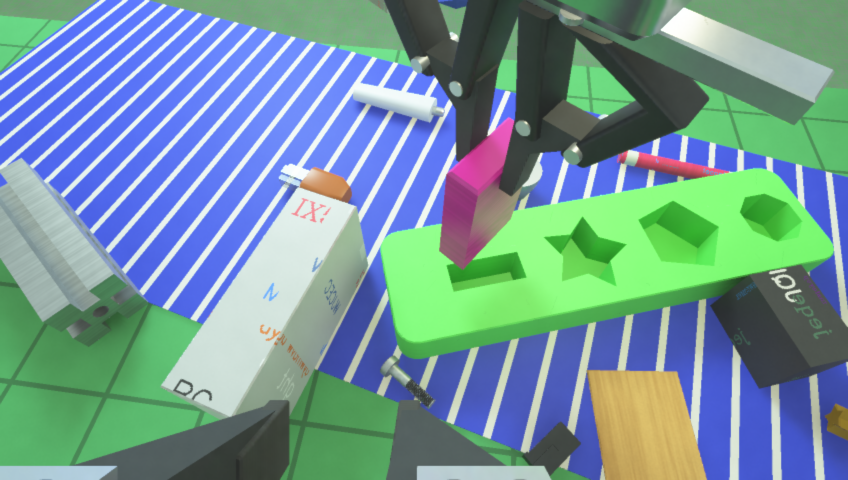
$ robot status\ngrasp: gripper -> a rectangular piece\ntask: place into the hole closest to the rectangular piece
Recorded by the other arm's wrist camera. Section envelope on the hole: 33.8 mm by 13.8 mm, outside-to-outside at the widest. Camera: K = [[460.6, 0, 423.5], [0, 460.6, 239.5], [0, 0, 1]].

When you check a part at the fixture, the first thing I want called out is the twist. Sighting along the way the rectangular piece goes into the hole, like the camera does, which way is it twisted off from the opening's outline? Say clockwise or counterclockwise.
counterclockwise

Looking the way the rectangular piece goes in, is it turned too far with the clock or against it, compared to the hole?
Against it

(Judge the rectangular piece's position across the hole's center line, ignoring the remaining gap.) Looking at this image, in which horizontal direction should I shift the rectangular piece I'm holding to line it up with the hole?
To the right.

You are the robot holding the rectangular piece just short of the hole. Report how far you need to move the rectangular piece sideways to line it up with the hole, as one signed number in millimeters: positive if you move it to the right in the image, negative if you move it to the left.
+7.8 mm

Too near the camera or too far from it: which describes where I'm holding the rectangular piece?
Too far from it.

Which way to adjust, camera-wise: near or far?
Near.

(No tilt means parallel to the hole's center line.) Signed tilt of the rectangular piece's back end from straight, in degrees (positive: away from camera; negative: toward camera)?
-2.6°

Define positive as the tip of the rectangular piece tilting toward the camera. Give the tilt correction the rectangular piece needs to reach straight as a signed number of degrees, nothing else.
2.6

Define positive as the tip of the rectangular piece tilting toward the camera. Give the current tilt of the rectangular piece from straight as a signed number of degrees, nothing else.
-2.6
